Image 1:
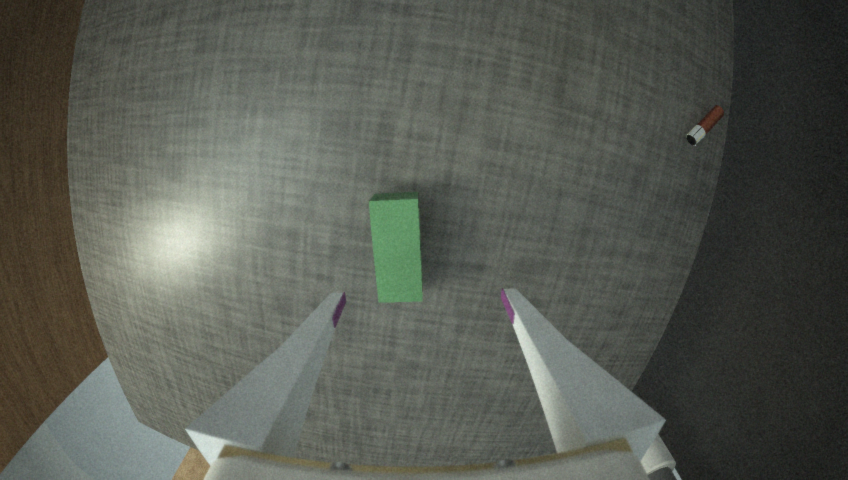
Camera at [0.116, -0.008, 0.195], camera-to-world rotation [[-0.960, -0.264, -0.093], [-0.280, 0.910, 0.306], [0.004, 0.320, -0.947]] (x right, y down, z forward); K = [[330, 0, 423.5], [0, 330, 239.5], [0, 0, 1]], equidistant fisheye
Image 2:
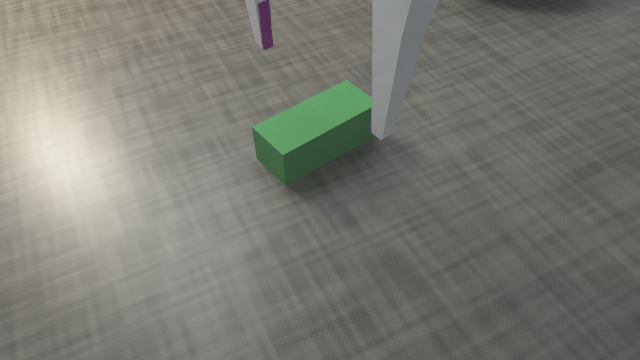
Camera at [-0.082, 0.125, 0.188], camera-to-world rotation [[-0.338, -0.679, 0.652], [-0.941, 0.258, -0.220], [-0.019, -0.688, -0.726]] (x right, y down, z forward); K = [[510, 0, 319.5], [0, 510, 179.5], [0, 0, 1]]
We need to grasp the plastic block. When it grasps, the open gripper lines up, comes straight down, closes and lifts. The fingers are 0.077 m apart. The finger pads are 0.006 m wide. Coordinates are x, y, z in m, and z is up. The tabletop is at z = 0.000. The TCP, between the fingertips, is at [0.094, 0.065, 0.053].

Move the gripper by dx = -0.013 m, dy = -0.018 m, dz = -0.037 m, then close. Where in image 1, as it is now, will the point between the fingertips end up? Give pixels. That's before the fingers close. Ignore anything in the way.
[454, 243]

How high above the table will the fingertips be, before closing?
0.016 m

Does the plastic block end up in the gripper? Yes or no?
No
